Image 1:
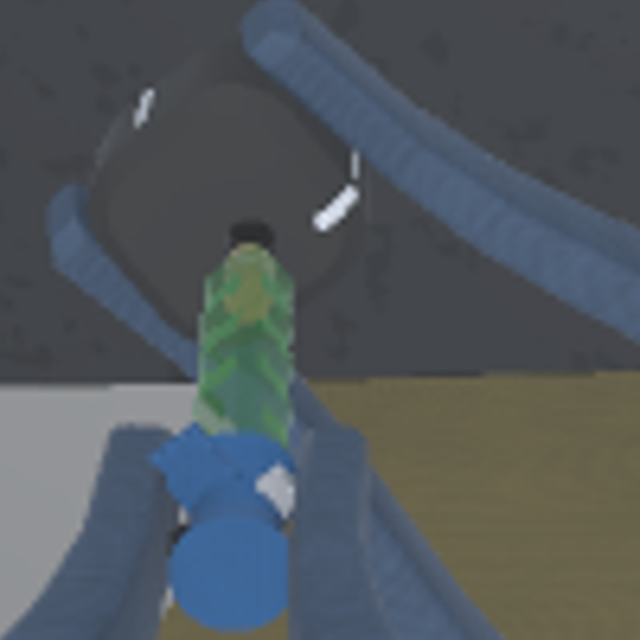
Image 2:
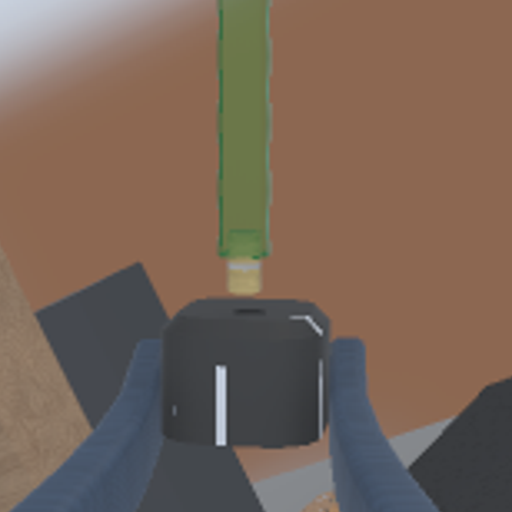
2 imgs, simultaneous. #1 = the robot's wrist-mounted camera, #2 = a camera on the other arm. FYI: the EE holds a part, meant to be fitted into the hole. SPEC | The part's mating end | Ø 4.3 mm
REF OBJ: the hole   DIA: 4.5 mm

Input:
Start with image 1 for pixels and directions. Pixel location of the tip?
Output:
[249, 266]
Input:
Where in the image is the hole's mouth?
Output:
[251, 243]
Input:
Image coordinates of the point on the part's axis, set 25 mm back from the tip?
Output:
[243, 384]
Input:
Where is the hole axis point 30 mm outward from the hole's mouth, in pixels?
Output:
[234, 376]
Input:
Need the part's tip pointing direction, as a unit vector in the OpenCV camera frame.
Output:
[0.09, -0.37, 0.93]
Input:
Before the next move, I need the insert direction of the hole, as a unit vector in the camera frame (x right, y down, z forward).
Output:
[0.11, -0.35, 0.93]
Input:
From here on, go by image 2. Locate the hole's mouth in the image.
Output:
[249, 312]
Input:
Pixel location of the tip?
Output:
[244, 291]
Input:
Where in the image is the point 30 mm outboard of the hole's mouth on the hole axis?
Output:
[250, 80]
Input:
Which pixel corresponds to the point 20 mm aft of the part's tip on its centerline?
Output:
[244, 136]
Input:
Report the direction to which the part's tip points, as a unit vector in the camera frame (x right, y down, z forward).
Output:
[0.01, 0.99, 0.14]
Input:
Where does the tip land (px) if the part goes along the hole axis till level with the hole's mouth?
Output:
[244, 312]
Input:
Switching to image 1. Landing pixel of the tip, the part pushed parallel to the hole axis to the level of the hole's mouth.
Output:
[251, 254]
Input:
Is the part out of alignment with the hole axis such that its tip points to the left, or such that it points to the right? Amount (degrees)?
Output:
2° left
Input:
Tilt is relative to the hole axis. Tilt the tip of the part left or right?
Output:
Right
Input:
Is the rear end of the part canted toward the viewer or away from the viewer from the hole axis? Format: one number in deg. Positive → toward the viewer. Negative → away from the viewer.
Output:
-1
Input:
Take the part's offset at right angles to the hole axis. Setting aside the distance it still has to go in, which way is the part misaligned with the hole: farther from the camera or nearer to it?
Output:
Farther
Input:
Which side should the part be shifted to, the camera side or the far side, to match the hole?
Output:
The camera side, 1 mm.
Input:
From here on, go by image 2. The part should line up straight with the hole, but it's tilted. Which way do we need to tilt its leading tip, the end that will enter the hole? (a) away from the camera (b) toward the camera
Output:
b
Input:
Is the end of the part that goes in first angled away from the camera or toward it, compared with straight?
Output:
away
